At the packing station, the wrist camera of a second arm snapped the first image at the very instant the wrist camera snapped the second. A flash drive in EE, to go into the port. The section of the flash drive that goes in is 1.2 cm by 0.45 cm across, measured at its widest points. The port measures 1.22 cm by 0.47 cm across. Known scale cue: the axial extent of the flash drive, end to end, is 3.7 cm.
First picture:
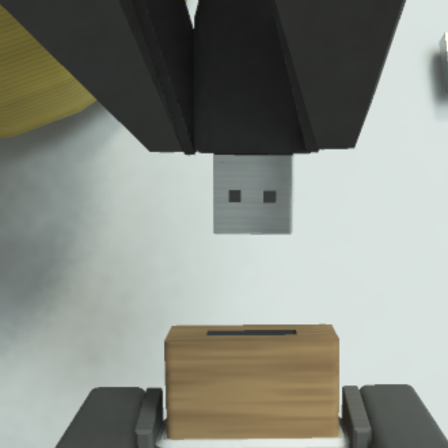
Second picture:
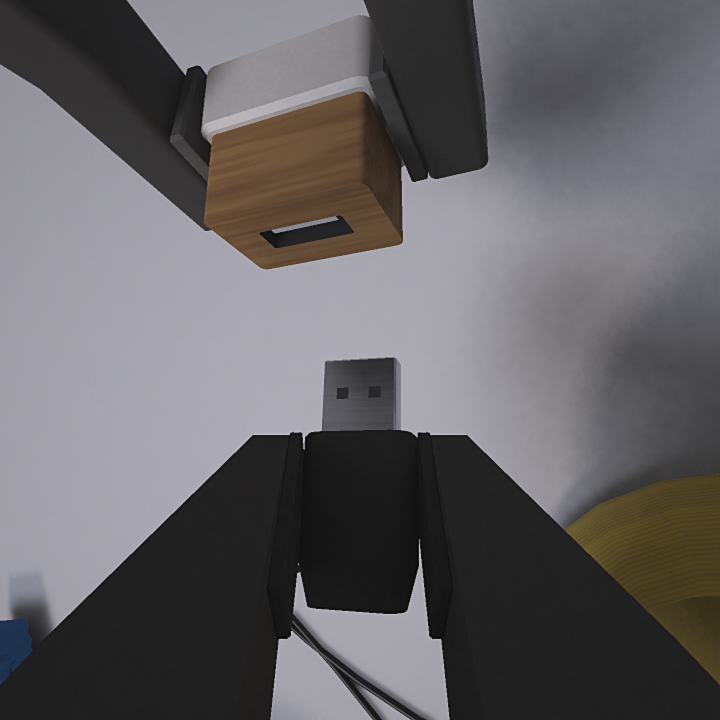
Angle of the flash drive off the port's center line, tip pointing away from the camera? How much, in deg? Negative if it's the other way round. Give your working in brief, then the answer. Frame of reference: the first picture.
Tip at (253, 233)
30 mm back along its center line: (254, 28)
If it were straight, that would be at (251, 28)
The difference has a component of 0.3 px nearer to the camera
At about 0.86 px/mm, that's 0.3 / 0.86 = 0.3 mm
Its back end leans asin(0.3 / 30) = 1° that way, so its tip points further from the camera
Final answer: 1
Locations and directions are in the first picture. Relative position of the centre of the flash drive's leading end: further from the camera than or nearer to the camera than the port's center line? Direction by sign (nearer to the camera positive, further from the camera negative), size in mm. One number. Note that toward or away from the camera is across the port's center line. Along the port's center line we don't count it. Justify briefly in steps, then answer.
The first picture: tip at (253, 233), port at (251, 332)
The second picture: tip at (363, 362), port at (306, 232)
Let g be the gap along the axis, d the offset away from the first picture's camera, and s the offset to the right in the first picture
s ≈ 0.4 mm
In the first picture it looks 15.2 mm out along the axis: 0.99 g + 0.15 d = 15.2
In the second picture it looks 10.1 mm across the axis (right is positive): 0.47 d - 0.88 s = 10.1
Solving: g = 12.0 mm, d = 22.2 mm
Final answer: -22.2
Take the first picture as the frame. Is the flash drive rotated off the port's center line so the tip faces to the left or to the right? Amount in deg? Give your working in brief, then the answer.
Tip at (253, 233)
30 mm back along its center line: (254, 28)
If it were straight, that would be at (251, 28)
The difference has a component of 3.4 px to the right
At about 6.76 px/mm, that's 3.4 / 6.76 = 0.5 mm
Its back end leans asin(0.5 / 30) = 1° that way, so its tip points to the left
Final answer: left, 1°
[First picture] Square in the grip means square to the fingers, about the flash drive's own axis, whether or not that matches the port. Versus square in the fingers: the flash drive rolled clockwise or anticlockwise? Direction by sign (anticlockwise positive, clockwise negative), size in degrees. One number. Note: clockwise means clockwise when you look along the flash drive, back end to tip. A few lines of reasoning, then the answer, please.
Across its tip, its midline runs from (214, 233) to (292, 234)
Square in the fingers, that would run from (217, 232) to (290, 235)
So it's rolled about 16° anticlockwise
Final answer: 16
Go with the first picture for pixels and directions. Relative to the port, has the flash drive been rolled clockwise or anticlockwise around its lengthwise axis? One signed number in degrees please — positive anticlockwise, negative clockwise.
-6
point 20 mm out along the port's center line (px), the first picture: (250, 183)
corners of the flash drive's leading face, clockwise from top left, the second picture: (324, 360), (395, 356), (401, 364), (332, 367)
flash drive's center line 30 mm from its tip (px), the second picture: (358, 554)
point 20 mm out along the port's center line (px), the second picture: (301, 376)
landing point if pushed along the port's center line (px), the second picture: (363, 294)
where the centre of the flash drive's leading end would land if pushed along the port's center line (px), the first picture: (254, 311)
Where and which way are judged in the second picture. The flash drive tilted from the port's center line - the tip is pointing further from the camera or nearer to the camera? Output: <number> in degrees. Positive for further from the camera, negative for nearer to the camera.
0
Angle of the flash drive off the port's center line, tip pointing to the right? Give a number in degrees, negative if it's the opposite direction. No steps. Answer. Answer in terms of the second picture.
1
